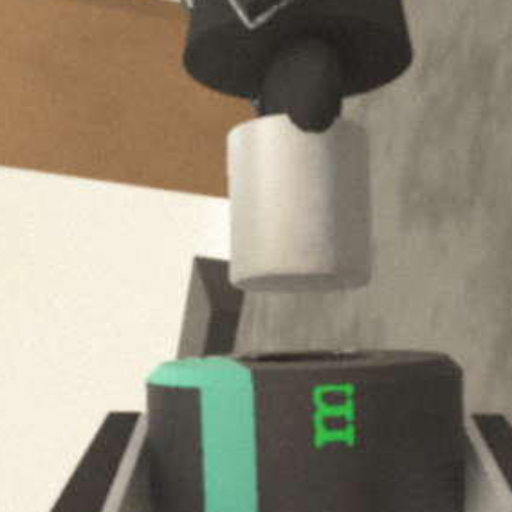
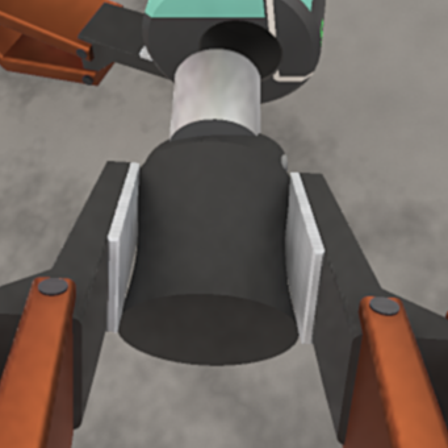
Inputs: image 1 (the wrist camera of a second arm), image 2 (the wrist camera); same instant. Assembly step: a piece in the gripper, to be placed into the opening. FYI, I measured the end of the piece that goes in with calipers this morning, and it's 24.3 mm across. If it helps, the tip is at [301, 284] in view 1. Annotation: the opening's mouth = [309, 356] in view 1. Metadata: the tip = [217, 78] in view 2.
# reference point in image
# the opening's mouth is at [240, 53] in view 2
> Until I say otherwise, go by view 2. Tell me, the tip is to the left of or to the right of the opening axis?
left
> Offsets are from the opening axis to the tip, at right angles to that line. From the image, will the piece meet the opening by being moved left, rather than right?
No
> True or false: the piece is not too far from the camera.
True
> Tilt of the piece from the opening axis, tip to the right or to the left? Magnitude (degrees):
8° left
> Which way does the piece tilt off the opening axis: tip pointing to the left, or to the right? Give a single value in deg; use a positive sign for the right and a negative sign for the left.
-8
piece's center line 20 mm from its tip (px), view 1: [299, 168]
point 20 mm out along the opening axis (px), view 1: [306, 242]
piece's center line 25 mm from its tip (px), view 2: [214, 147]
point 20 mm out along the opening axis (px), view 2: [230, 102]
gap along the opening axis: 12.7 mm
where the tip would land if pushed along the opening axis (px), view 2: [224, 48]
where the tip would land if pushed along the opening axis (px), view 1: [303, 358]
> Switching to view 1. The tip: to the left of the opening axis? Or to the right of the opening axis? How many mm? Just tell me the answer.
1.1 mm left
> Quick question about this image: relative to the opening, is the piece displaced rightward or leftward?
It's displaced leftward.
